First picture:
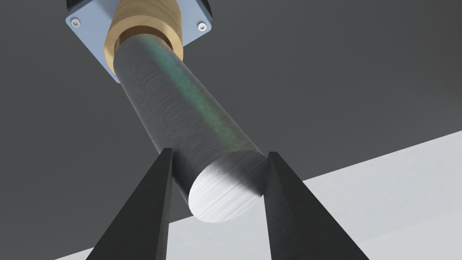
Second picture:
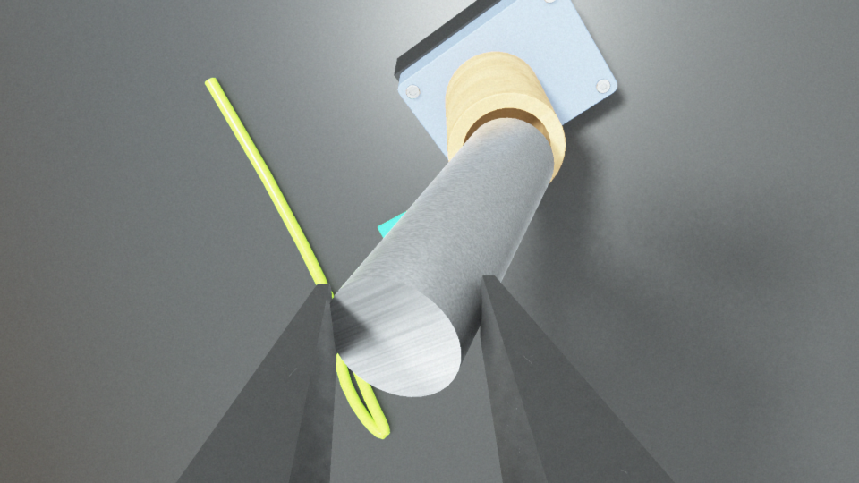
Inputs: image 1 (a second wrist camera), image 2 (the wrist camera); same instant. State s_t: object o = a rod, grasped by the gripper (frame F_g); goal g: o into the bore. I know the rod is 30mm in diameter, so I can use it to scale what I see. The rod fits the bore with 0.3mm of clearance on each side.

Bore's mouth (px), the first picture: x=144, y=53
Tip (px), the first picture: x=143, y=62
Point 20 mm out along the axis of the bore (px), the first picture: x=141, y=70
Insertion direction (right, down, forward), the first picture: [-0.12, -0.56, 0.82]
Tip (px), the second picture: x=508, y=161
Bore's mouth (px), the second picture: x=506, y=150
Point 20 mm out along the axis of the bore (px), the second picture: x=512, y=174
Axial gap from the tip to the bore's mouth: 10.0 mm
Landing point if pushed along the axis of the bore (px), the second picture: x=505, y=150
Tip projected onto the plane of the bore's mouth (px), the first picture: x=144, y=54
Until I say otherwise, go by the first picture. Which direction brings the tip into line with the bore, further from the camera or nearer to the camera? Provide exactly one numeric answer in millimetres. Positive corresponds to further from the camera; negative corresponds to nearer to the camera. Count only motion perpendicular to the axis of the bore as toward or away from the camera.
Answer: -0.1
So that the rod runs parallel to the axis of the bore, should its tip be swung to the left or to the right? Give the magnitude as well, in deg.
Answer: Right, 20°
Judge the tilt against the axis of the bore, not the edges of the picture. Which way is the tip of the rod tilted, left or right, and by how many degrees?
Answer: Left, 20 degrees
